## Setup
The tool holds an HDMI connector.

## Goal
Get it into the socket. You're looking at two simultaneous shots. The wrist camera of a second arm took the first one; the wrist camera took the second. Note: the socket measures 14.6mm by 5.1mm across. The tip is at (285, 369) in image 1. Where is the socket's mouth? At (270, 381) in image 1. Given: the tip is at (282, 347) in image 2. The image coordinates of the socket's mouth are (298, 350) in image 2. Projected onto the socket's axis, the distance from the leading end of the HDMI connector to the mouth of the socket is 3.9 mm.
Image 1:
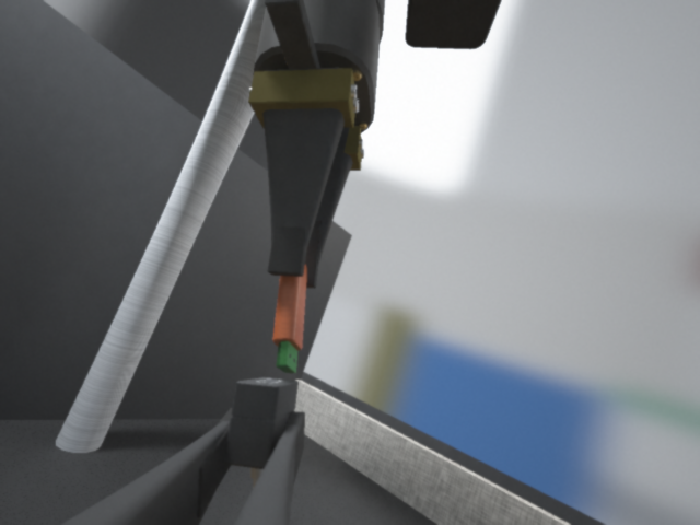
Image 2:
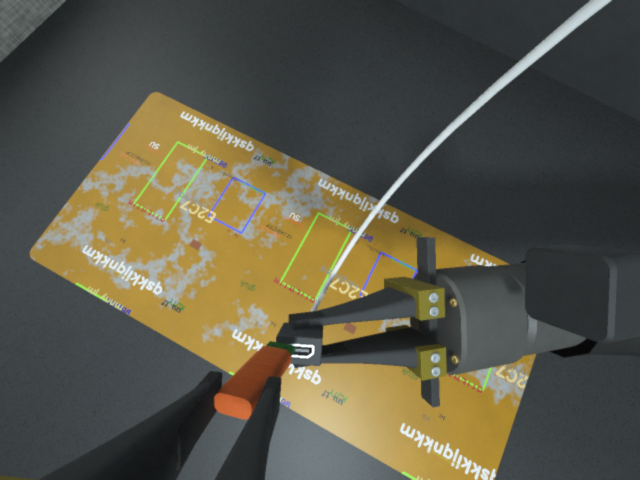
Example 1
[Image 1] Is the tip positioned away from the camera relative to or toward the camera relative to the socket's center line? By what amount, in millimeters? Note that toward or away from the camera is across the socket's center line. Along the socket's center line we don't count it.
away, 6 mm
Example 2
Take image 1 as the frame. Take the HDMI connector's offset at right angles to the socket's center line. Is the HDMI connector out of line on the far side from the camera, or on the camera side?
On the far side from the camera, 6 mm.
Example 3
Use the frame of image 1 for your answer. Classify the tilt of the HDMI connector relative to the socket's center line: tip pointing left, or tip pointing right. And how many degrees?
right, 2°
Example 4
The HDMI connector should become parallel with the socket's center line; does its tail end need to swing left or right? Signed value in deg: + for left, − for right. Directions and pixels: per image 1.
-2
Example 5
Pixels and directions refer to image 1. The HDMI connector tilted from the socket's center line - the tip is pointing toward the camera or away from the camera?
toward
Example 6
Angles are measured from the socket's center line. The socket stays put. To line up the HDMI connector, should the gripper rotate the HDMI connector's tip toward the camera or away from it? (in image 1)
Rotate the tip 15° away from the camera.
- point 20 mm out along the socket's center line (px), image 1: (278, 324)
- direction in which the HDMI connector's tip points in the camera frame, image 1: [0.00, 0.87, -0.50]
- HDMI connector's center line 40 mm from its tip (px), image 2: (242, 394)
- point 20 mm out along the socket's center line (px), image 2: (293, 367)
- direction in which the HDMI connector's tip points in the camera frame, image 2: [0.27, -0.12, 0.96]
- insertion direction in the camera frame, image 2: [0.04, -0.02, 1.00]
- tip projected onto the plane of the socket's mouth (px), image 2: (284, 344)
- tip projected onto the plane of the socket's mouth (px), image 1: (284, 380)
